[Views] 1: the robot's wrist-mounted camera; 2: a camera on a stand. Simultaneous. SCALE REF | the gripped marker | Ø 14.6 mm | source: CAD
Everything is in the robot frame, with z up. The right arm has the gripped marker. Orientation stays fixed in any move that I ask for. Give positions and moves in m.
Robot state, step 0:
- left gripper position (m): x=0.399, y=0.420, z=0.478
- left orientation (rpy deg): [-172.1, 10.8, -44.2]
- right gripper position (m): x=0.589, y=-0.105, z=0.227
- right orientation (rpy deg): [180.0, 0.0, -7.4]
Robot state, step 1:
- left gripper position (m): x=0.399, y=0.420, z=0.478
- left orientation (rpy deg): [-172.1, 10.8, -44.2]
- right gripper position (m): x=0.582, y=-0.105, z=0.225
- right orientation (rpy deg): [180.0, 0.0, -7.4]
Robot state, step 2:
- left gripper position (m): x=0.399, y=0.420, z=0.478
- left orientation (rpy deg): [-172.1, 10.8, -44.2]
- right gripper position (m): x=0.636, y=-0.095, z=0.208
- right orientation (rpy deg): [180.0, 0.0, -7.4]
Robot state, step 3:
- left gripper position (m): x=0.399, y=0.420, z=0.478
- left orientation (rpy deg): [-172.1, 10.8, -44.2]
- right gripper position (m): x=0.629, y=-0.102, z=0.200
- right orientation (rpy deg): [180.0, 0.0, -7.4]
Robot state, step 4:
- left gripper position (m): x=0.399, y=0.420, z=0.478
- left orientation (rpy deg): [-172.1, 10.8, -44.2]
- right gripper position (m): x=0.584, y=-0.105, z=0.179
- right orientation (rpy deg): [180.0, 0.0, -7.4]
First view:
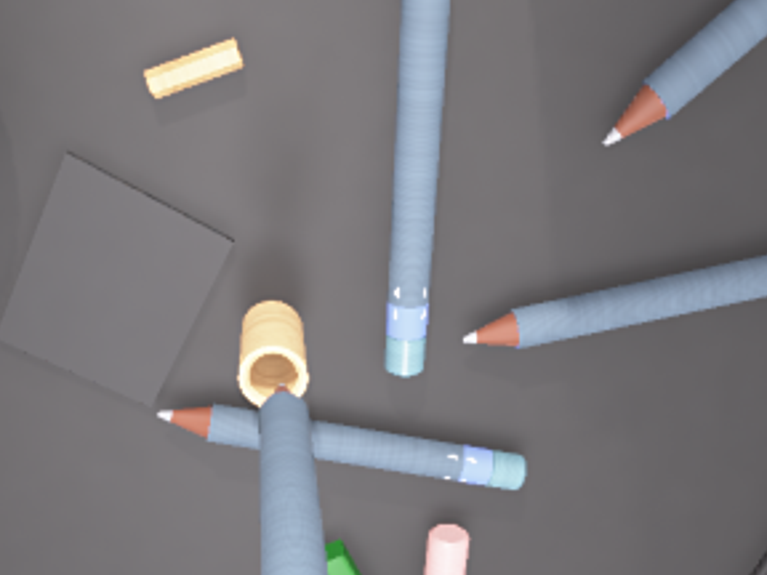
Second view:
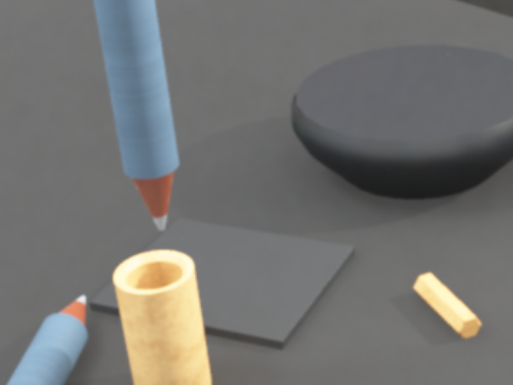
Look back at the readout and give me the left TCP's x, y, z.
x=0.399, y=0.420, z=0.478
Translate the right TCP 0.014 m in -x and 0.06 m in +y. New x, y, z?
x=0.570, y=-0.045, z=0.179
